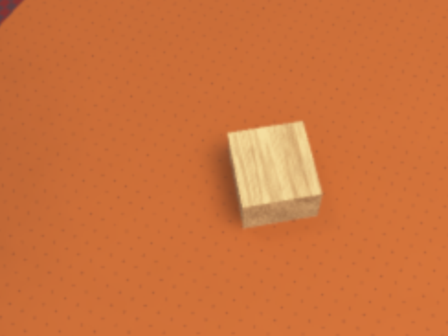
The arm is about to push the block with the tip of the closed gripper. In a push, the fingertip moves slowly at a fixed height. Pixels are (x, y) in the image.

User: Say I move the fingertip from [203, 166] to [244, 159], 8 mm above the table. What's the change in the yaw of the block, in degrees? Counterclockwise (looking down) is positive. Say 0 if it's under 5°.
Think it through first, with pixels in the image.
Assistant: In the image, it goes mostly right.
The center of mass is at [273, 174]. Projected to the push's height, it's at [272, 179].
The push's line passes above the center of mass.
Pushing right, above the center of mass, turns it clockwise.
Answer: -25
